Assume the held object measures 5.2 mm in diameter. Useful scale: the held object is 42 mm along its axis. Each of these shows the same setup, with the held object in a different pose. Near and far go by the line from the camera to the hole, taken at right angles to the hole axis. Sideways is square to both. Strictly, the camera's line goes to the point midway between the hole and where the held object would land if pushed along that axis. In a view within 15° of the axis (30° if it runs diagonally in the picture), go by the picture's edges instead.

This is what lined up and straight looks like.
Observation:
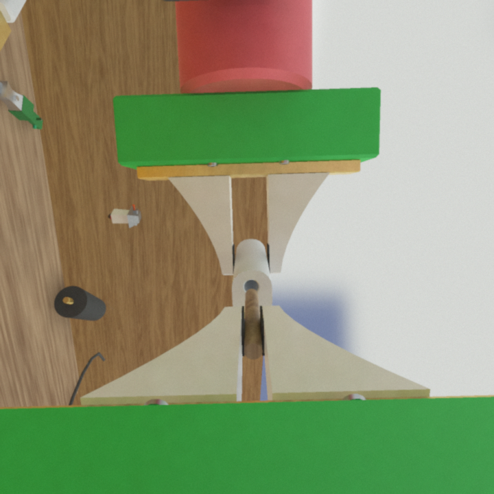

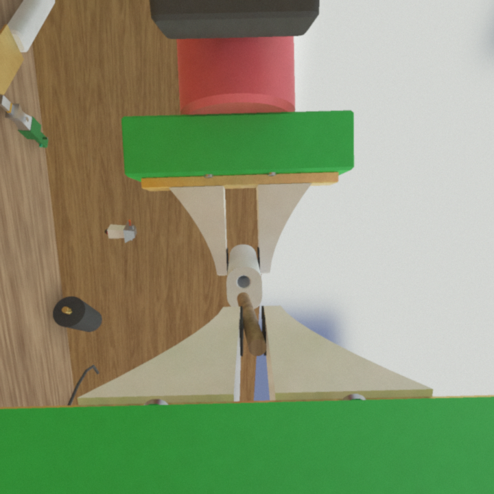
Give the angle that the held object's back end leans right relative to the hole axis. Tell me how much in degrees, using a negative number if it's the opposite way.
4.9
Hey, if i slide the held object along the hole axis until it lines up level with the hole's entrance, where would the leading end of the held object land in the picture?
[242, 279]
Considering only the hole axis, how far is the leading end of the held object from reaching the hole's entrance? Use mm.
26.9 mm

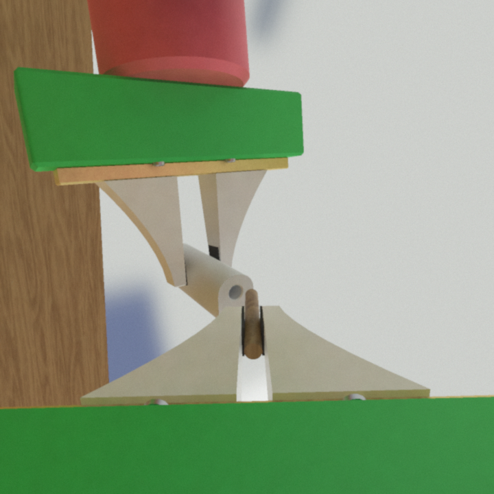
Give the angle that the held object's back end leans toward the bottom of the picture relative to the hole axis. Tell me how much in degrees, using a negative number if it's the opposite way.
19.3
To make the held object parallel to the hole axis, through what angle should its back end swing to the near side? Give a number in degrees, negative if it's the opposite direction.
-28.8
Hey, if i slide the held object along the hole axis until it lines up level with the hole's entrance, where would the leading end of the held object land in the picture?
[244, 290]
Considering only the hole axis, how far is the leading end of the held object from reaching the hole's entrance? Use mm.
5.3 mm
